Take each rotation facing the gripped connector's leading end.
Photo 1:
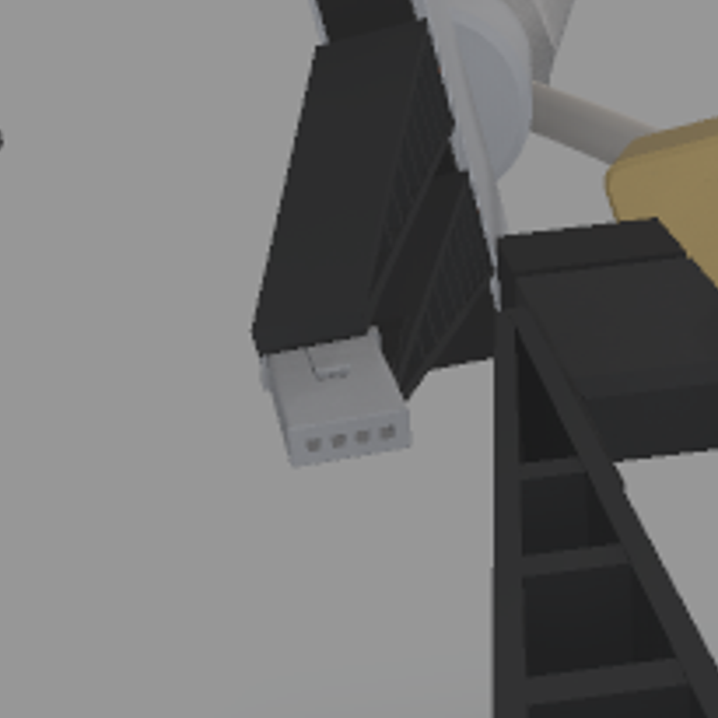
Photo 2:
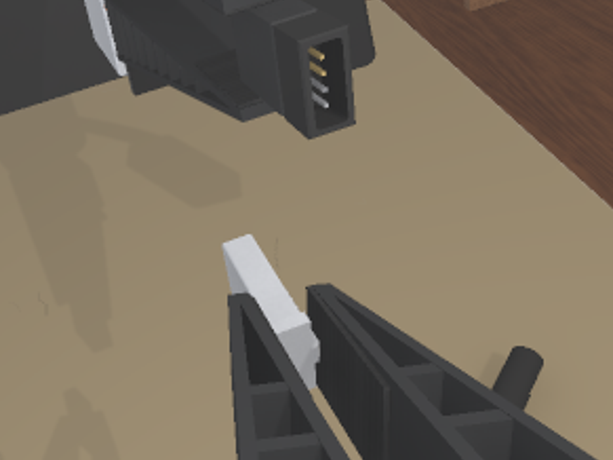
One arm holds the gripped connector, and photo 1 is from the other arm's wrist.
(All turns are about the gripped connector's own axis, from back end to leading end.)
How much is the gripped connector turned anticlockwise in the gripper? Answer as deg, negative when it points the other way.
-11
